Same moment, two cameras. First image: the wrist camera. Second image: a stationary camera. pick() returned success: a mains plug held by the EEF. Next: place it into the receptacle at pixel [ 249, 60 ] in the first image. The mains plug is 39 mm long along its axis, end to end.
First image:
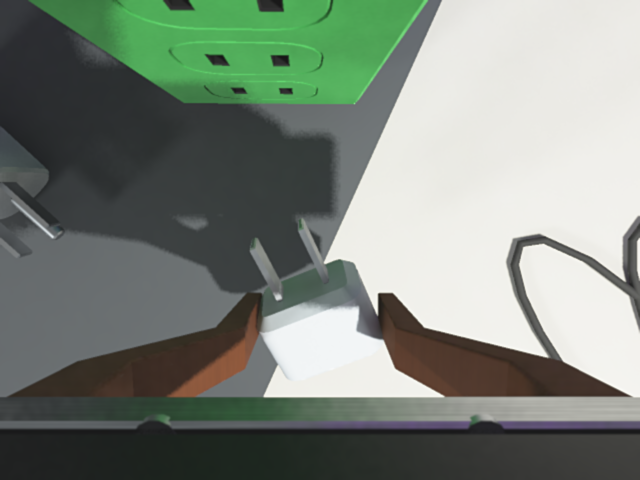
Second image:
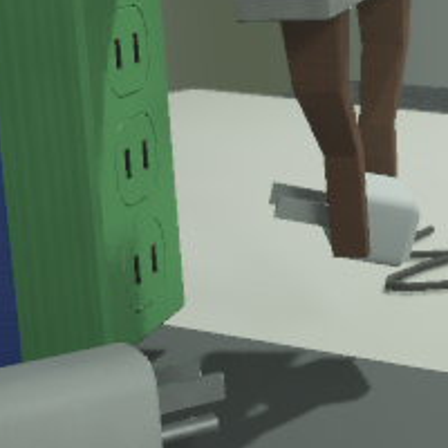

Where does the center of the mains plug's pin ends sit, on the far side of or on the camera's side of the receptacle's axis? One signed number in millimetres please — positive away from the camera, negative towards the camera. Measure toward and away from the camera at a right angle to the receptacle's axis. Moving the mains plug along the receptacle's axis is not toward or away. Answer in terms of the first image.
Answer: 12

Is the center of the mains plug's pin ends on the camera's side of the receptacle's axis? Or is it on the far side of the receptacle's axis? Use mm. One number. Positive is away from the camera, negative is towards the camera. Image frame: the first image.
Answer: 12

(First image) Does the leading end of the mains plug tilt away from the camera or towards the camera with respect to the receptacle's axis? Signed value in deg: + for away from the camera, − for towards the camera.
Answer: -15

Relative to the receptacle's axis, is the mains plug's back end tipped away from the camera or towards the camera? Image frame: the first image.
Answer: Away

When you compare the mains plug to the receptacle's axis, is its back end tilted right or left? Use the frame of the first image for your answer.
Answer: Right

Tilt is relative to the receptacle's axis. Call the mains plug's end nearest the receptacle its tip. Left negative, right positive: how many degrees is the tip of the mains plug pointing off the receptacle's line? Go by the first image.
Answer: -25°

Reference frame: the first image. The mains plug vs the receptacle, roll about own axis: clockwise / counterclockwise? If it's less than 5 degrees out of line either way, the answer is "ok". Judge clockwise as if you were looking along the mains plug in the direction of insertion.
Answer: ok

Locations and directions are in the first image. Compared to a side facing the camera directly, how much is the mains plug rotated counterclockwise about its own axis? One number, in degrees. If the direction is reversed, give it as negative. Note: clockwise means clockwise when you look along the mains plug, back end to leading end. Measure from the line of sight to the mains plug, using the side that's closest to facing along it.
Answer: 12
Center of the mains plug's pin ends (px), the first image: [276, 233]
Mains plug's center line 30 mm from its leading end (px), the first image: [323, 325]
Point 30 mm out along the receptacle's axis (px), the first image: [252, 208]
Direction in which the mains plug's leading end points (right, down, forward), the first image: [-0.38, -0.83, -0.41]
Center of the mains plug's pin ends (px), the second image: [273, 199]
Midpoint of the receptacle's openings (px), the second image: [136, 159]
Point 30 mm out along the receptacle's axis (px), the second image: [241, 158]
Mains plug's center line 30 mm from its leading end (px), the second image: [377, 218]
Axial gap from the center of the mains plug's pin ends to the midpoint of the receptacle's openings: 37 mm
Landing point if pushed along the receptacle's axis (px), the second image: [146, 199]
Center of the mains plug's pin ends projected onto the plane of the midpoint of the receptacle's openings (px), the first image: [274, 75]
